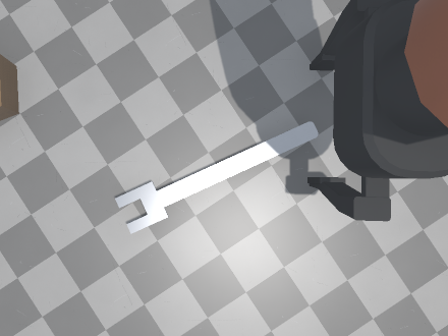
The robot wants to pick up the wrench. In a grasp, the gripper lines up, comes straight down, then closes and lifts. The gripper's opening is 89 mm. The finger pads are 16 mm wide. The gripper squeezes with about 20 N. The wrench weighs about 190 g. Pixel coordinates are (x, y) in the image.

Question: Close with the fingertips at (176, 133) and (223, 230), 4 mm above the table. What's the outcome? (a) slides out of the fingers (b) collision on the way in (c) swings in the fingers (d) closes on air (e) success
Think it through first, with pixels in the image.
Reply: Way in: clear.
The fingers overlap it by 4 mm from their tips.
Width at the pads: 14 mm
Once gripped, the pads press on it head-on.
Weight: about 190 g
Center of mass: (210, 176), 10 mm horizontally from the middle of where it's gripped
The pads can hold that.
Answer: e
